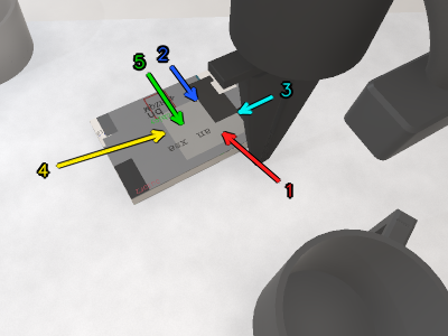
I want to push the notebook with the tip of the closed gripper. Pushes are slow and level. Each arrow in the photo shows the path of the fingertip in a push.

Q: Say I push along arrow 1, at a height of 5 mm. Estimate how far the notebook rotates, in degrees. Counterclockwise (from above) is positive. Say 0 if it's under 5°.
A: 7
